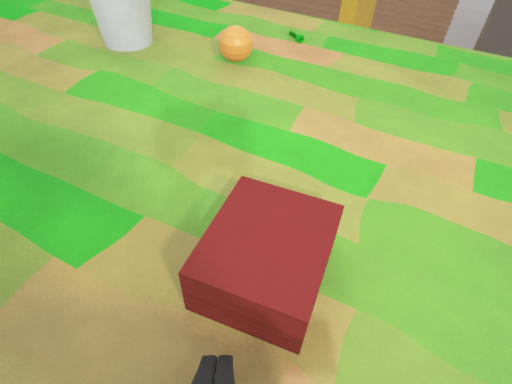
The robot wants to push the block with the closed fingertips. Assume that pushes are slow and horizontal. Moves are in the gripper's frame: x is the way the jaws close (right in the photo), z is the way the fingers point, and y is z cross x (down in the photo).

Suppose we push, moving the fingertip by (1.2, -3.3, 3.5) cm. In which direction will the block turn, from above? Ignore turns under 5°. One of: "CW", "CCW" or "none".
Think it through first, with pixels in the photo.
The push goes from (217, 374) to (247, 273).
In the photo, it goes mostly up.
The center of mass is at (267, 255). Projected to the push's height, it's at (266, 264).
The push's line passes left of the center of mass.
Pushing up, left of the center of mass, turns it clockwise.
Answer: CW
